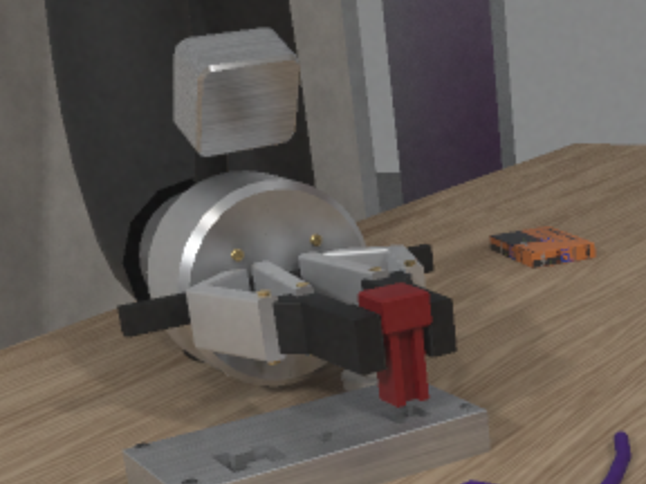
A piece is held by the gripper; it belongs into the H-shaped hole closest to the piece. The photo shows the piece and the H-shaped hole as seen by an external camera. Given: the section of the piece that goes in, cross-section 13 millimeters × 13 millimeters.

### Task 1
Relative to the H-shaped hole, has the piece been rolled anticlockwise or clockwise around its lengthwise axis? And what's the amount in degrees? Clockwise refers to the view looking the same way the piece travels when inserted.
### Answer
Unclear from this view: probably between 7.0° clockwise and 22.0° anticlockwise. I'd look again from closer, or from another side.

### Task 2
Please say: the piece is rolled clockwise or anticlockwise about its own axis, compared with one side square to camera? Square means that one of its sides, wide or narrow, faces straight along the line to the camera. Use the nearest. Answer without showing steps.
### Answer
anticlockwise

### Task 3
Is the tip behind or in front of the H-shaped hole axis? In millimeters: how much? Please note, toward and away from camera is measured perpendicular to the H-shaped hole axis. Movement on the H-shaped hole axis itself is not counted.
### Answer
Unclear from this view: probably between 8 mm in front and 3 mm behind. A closer look or another angle would help.
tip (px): [404, 399]
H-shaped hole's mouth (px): [406, 414]
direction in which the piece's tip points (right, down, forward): [0.06, 0.92, 0.39]
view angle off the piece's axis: 71.8°
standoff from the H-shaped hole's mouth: 6 mm
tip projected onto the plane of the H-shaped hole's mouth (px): [406, 414]
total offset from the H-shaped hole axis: 0 mm
